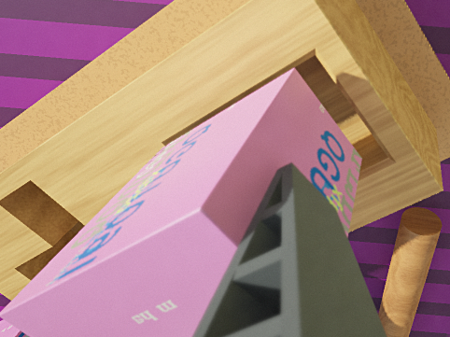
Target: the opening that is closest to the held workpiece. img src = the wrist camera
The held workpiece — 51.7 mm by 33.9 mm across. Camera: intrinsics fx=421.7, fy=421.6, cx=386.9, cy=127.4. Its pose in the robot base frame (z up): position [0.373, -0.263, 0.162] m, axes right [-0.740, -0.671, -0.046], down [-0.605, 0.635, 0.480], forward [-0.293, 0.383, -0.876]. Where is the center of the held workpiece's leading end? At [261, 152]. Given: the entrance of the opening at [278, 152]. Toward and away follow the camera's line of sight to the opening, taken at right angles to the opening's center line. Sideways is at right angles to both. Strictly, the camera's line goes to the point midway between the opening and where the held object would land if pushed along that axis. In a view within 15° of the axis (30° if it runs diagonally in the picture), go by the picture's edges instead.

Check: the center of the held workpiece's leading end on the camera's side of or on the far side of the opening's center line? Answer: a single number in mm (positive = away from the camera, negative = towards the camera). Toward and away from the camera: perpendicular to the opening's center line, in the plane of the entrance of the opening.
-2.4
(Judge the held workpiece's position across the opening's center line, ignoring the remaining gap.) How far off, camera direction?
2.4 mm too close to the camera.
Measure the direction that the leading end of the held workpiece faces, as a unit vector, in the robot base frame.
[0.00, 0.00, -1.00]
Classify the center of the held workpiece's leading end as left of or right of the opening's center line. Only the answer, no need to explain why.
Left
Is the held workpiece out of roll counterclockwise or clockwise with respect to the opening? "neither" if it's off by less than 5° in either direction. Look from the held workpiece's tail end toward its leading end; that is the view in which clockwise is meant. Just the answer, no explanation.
neither
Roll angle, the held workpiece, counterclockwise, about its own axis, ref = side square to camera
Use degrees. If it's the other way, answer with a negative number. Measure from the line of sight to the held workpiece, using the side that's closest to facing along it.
-26.3
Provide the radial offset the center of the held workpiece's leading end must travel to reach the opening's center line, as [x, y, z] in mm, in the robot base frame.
[-5.0, 1.5, 0.0]
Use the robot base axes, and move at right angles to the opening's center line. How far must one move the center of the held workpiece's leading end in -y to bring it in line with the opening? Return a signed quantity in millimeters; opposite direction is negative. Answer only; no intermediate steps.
-1.5
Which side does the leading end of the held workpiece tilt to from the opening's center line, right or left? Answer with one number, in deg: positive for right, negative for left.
0.0
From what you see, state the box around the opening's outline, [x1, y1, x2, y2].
[170, 57, 388, 227]
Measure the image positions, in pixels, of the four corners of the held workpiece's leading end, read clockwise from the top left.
[162, 147], [294, 67], [362, 157], [235, 221]
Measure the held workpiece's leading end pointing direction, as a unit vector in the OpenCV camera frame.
[0.05, -0.48, 0.88]
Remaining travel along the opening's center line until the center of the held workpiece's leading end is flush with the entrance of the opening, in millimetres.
7.3 mm
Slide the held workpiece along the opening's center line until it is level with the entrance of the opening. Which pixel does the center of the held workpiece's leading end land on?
[268, 140]
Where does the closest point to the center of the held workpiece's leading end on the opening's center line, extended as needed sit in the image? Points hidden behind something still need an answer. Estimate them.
[272, 164]
